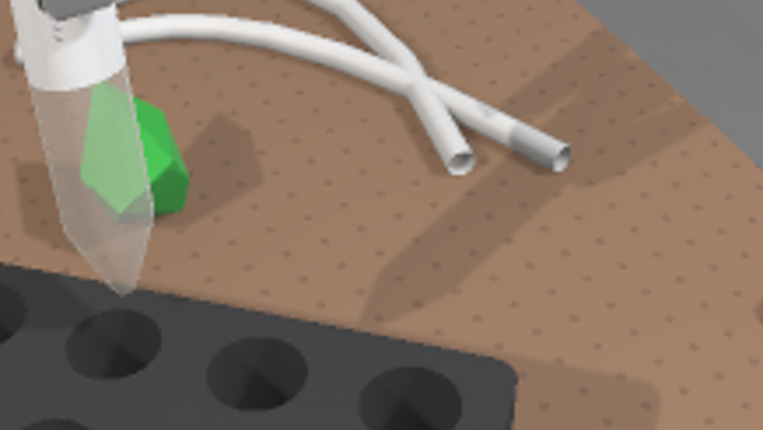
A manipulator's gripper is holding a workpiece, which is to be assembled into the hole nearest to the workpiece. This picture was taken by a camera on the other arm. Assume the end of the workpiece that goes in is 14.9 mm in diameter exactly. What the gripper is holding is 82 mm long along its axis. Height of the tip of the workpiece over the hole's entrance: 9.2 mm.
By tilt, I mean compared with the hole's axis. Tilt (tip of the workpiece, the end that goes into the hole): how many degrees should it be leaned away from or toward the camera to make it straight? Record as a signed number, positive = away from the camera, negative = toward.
10°

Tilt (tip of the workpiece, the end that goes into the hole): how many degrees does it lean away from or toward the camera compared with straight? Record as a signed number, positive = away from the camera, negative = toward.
-10°

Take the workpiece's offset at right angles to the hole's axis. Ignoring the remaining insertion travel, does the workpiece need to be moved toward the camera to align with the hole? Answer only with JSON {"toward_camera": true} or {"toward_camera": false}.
{"toward_camera": true}

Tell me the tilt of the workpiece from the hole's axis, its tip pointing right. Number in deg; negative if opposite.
1
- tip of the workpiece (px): (124, 288)
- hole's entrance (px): (113, 343)
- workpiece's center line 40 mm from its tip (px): (76, 71)
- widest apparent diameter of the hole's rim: 98 px
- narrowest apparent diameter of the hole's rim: 68 px
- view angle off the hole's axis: 45°
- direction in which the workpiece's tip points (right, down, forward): [0.07, 0.75, 0.65]
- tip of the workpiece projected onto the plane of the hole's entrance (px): (132, 327)
